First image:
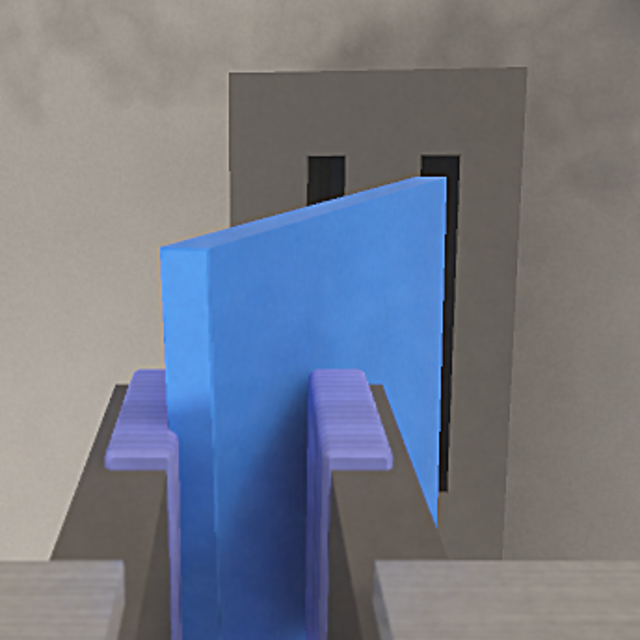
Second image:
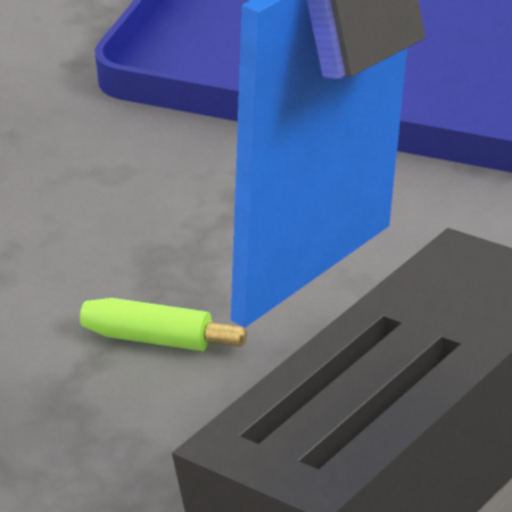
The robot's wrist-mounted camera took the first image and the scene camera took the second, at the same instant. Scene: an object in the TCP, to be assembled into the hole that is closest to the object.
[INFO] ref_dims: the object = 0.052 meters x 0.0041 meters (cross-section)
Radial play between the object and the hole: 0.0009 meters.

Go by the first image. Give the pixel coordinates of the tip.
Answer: (427, 369)
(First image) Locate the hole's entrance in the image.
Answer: (434, 329)
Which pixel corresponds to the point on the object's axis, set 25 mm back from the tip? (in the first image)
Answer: (377, 412)
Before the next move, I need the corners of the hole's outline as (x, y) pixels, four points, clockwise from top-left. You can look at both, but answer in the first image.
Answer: (421, 155), (460, 155), (447, 492), (411, 491)
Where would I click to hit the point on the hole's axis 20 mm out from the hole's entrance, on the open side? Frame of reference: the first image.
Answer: (429, 346)
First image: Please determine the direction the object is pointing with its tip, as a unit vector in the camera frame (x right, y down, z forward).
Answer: [0.36, -0.31, 0.88]
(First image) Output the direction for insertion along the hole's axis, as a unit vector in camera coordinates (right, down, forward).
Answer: [0.18, -0.26, 0.95]
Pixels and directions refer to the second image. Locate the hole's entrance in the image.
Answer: (323, 376)
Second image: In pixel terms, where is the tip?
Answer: (312, 272)
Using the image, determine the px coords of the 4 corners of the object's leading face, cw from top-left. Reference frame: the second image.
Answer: (230, 320), (375, 219), (389, 226), (244, 329)
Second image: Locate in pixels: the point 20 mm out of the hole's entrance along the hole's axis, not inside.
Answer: (311, 307)
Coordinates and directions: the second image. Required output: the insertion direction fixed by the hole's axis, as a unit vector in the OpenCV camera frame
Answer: [0.11, 0.82, 0.57]
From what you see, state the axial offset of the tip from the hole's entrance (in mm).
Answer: 28.5
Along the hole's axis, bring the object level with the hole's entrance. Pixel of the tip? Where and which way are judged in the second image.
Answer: (329, 371)
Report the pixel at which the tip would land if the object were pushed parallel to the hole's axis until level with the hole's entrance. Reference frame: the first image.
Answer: (434, 343)
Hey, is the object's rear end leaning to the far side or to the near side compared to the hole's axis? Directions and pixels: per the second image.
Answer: Near side
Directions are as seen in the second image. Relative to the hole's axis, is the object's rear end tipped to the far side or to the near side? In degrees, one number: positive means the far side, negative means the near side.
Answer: -5
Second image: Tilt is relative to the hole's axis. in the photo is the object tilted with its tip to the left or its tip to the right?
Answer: left
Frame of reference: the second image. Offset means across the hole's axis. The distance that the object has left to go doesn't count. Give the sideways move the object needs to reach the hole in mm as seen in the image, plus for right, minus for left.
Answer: -1.5 mm
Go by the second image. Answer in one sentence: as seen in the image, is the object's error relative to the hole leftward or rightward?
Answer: Its error is rightward.
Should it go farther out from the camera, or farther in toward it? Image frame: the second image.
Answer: Farther in toward the camera, 1.6 mm.
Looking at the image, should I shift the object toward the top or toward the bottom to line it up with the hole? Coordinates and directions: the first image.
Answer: Shift it toward the top of the image.
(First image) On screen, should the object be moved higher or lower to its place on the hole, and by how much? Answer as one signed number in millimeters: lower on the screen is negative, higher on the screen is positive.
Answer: +2.2 mm
